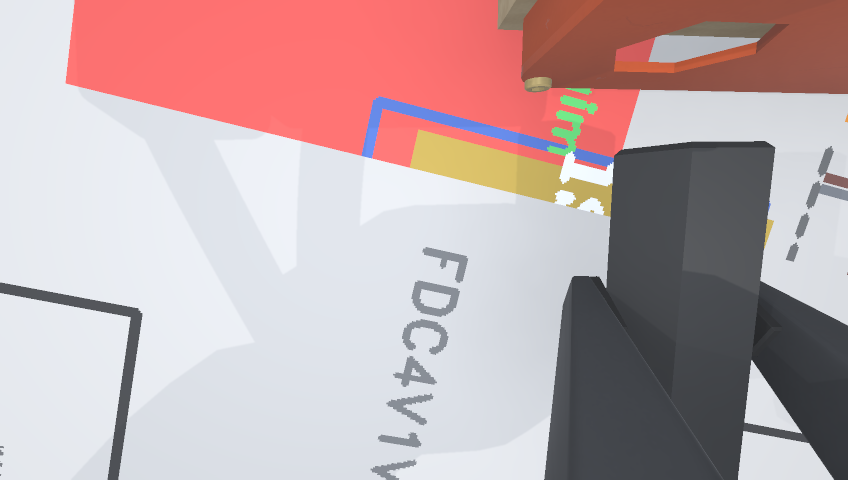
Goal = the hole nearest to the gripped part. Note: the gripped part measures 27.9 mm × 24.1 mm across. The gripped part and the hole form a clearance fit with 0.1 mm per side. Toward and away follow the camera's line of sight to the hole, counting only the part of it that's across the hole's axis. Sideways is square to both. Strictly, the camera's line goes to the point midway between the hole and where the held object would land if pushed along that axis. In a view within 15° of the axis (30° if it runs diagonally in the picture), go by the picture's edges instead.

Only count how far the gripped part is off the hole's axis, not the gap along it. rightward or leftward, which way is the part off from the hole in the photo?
rightward
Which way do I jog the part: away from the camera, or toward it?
toward
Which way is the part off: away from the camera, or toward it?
away
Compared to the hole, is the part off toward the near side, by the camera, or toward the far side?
Toward the far side, 2.2 mm.
